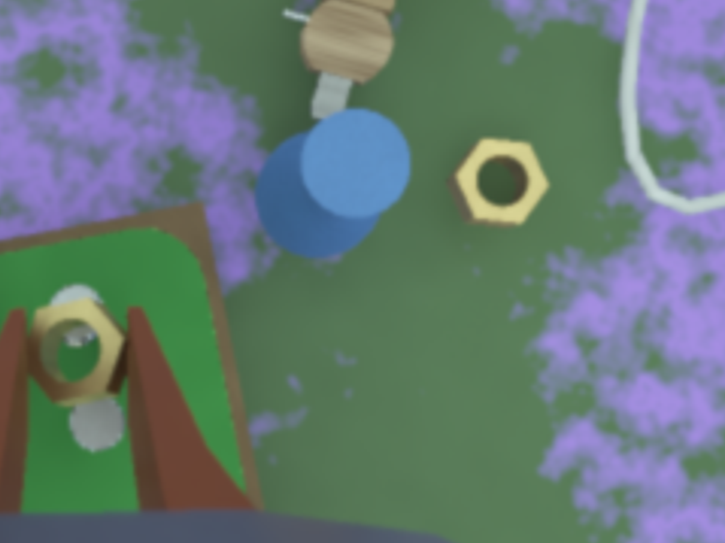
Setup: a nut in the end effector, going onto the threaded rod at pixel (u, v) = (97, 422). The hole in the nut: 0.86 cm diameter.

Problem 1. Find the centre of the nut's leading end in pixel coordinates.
(86, 356)

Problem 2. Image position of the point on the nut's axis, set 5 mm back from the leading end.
(75, 351)

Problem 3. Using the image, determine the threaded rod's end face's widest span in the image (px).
54

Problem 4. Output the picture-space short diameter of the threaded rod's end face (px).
54

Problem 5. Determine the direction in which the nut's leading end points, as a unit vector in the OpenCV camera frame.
[0.32, 0.13, 0.94]

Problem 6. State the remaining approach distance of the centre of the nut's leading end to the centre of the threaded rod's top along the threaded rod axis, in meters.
Can't tell exactly when looking along the axis: probably 0.0000 to 0.0190 m. A look from the side would settle it.

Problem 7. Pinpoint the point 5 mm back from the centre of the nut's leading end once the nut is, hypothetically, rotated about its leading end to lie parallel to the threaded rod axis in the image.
(87, 354)

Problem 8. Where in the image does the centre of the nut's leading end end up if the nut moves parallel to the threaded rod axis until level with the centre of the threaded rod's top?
(86, 357)

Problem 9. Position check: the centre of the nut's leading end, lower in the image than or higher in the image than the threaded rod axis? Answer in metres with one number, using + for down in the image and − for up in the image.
-0.0092

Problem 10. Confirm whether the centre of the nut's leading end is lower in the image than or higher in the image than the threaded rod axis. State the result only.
Higher

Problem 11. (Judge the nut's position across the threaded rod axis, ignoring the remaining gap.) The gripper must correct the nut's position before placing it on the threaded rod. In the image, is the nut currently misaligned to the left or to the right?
To the left

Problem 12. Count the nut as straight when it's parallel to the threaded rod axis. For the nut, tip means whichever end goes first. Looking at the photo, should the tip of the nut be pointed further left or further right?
It should be pointed further left.

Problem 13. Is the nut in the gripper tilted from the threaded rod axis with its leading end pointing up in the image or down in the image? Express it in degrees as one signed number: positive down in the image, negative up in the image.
+5

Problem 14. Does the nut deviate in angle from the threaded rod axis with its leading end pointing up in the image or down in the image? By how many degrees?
5° down
